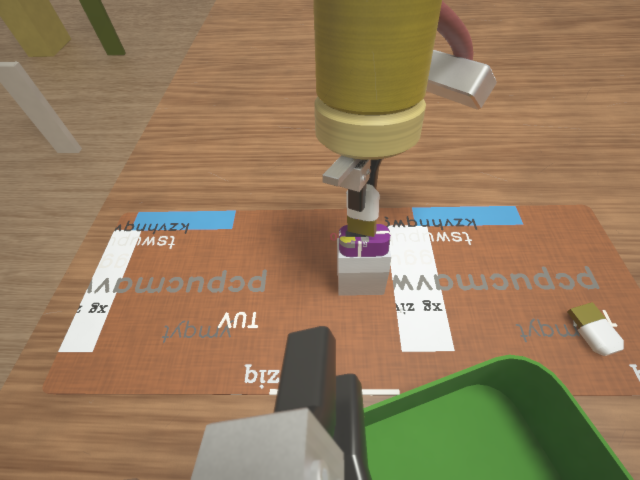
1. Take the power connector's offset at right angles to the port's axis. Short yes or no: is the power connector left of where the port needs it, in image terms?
No
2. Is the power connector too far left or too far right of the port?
right
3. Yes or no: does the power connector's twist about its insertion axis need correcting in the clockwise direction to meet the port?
No
